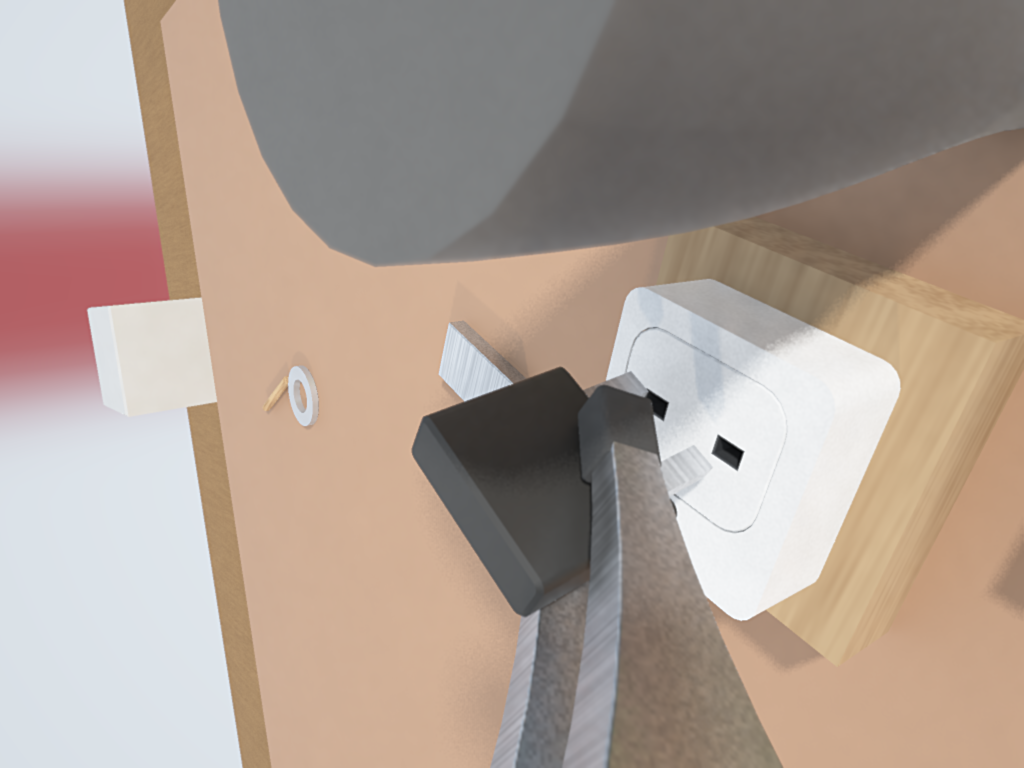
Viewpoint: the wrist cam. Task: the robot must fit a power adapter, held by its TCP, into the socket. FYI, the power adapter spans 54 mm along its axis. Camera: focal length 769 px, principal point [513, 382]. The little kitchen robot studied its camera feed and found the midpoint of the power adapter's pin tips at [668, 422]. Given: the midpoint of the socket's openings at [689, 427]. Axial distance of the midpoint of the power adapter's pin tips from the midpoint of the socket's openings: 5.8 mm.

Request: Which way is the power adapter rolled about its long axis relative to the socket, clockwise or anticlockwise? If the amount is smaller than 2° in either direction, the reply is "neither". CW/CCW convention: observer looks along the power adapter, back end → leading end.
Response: Clockwise
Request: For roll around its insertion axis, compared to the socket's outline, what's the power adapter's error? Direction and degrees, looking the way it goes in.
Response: Clockwise 22°
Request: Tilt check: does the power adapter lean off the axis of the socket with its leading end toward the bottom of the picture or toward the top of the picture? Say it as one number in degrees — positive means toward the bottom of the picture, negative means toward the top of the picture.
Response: -7
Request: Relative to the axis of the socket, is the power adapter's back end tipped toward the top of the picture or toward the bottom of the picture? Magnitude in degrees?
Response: 7° down
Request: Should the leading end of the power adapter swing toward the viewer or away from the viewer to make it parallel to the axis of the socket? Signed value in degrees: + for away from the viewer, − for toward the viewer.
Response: 3
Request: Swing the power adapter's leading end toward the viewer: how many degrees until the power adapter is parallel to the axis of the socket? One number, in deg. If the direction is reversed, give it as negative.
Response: -3
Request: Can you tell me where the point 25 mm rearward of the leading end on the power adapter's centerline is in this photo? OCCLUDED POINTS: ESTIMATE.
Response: [586, 460]
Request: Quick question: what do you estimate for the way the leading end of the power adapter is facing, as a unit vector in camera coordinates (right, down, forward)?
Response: [0.78, -0.28, 0.56]
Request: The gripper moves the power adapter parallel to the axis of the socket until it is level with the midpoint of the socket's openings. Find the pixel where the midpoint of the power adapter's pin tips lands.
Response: [685, 417]
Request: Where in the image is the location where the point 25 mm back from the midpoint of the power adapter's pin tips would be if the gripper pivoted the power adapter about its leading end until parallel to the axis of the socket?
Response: [585, 445]
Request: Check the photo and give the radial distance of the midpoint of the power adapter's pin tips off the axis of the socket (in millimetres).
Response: 2.5
